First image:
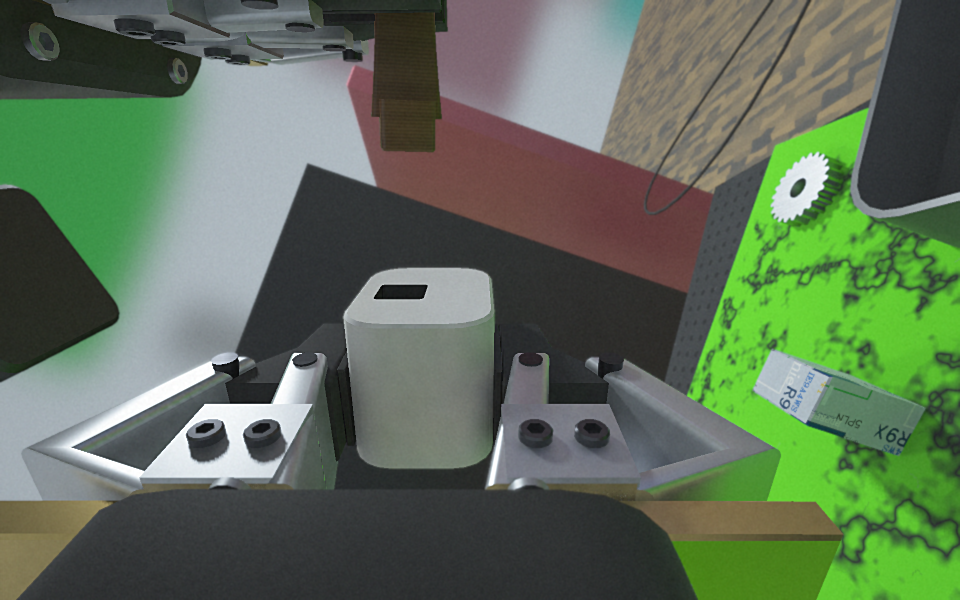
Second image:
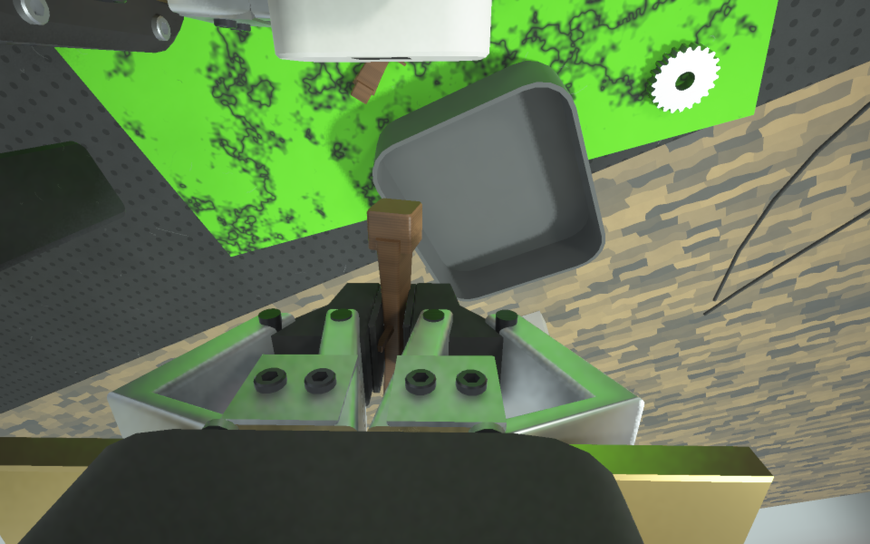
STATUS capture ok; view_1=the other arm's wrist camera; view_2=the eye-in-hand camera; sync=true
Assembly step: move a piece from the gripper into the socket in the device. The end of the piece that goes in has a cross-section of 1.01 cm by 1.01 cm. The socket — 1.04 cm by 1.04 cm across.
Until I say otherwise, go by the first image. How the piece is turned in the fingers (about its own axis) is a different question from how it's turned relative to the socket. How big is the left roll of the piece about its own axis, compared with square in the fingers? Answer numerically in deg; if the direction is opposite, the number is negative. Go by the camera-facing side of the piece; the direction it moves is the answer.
-12
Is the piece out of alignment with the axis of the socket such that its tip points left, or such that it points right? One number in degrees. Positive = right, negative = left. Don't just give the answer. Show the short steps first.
Tip at x=407, y=150
20 mm back along its center line: x=405, y=33
If it were straight, that would be at x=401, y=33
The difference has a component of 3.6 px right
At about 5.6 px/mm, that's 3.6 / 5.6 = 0.6 mm
Its rear end leans asin(0.6 / 20) = 2° that way, so its tip points left
So: -2
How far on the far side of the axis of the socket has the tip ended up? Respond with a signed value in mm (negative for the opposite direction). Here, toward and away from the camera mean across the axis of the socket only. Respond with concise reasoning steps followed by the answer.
The first image: tip at x=407, y=150, socket at x=401, y=291
The second image: tip at x=395, y=205, socket at x=382, y=58
Let g be the gap along the axis, d the offset away from the first image's camera, and s the offset to the right in the first image
s ≈ 2.6 mm
In the first image it looks 27.5 mm out along the axis: 0.95 g + 0.31 d = 27.5
In the second image it looks 1.2 mm across the axis (right is positive): 0.96 d + 0.28 s = 1.2
Solving: g = 28.8 mm, d = 0.5 mm
So: 0.5
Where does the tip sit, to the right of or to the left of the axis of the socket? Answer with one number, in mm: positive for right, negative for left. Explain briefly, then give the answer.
Tip at x=407, y=150, socket at x=401, y=291
Gap along the axis ≈ 28.7 mm
Pushed straight in, it lands at x=413, y=290
Its miss has a component of 12.2 px right
Scale that way ≈ 4.7 px/mm
Offset = 12.2 / 4.7 = 2.6 mm
So: 2.6
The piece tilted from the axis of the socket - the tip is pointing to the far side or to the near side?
far side
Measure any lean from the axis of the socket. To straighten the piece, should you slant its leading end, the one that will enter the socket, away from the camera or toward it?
toward
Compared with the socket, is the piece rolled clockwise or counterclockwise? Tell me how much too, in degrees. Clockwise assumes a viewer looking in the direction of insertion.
counterclockwise, 12°
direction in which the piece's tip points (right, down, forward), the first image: [-0.03, 0.93, 0.36]
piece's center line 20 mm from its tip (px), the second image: x=396, y=286
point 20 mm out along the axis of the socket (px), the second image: x=387, y=167
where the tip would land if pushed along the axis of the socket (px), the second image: x=388, y=59
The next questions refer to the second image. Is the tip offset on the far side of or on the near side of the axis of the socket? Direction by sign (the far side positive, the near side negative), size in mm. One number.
2.4
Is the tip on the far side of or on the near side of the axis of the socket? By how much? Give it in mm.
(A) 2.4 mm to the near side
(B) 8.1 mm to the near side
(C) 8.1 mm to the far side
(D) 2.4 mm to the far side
D
